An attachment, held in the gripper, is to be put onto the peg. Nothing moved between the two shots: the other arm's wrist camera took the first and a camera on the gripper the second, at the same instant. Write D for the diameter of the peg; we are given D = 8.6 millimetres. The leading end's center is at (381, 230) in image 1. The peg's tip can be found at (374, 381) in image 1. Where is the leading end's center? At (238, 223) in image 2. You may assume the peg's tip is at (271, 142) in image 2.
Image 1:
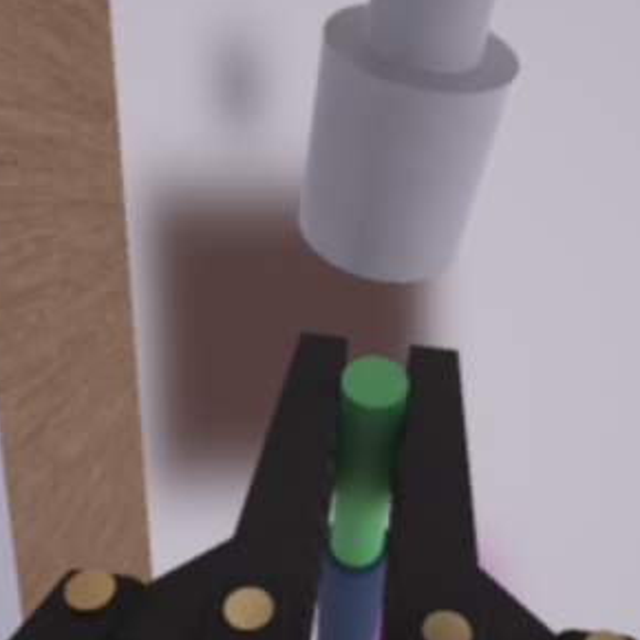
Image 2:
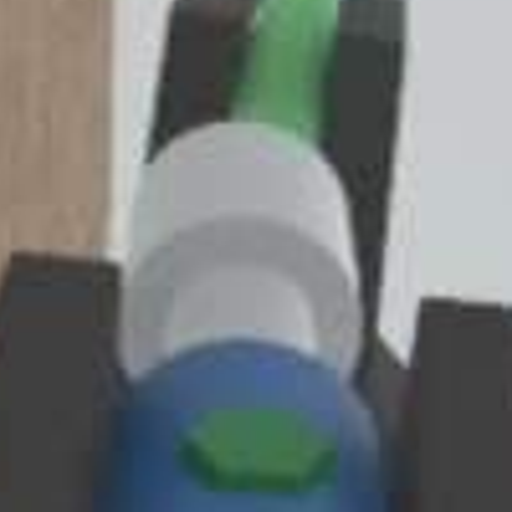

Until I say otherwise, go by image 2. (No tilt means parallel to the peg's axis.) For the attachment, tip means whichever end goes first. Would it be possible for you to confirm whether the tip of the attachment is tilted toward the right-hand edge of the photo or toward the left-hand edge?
It is tilted toward the left-hand edge.
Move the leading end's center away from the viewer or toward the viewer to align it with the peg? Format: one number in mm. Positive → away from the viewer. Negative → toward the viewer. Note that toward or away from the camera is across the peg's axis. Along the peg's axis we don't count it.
2.4
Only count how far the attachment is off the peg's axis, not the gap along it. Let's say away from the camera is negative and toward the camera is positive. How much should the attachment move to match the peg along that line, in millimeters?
-2.4 mm
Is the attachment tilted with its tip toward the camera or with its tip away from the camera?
It's tilted 5° with its tip away from the camera.
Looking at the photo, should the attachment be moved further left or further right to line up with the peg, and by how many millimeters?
Further right, 1.4 mm
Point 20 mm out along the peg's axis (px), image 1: (388, 263)
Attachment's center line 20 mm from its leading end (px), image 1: (421, 49)
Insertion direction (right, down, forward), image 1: [-0.05, 0.63, 0.77]
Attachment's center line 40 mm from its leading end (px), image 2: (240, 462)
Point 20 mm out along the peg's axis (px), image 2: (251, 239)
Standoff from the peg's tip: 22.3 mm
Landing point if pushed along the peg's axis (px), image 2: (262, 116)
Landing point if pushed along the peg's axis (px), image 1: (367, 365)
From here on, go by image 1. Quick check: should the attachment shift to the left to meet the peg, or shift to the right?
It should shift to the right.
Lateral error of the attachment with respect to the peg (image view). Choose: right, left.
Left
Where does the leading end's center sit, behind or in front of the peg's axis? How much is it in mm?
Behind, 2.5 mm
